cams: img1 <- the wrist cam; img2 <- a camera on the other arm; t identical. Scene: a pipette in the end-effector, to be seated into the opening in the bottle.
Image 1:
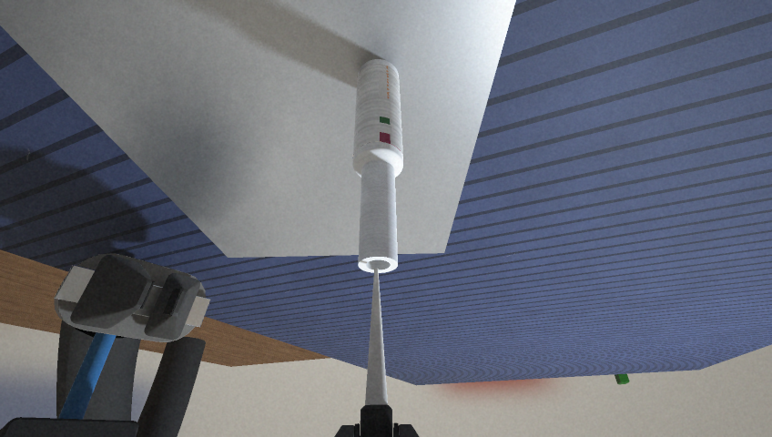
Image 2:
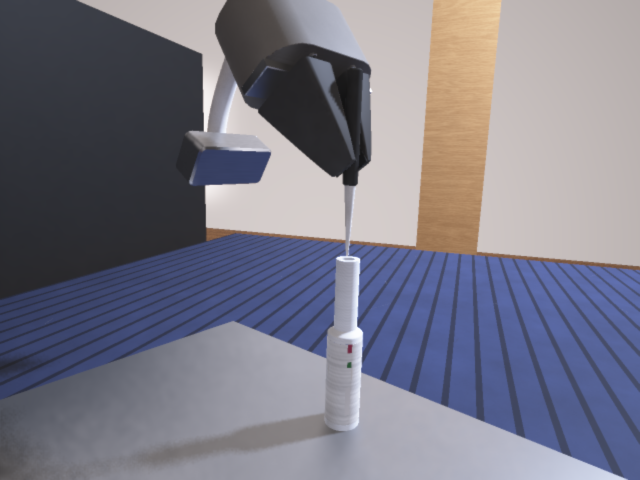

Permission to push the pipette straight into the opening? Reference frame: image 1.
Yes. It's lined up and straight, so slide it straight in.
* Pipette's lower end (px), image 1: (376, 268)
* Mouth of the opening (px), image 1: (378, 265)
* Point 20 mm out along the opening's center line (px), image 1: (378, 322)
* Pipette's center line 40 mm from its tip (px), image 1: (376, 399)
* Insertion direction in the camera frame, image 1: [-0.01, -0.85, 0.53]
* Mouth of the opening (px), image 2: (348, 258)
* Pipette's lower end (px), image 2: (346, 256)
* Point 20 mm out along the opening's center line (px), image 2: (349, 225)
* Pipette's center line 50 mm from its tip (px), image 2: (350, 170)
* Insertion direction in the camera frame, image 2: [-0.03, 0.98, 0.18]
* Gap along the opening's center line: 1.5 mm
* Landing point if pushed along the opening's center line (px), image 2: (346, 258)
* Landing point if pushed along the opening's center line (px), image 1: (376, 264)
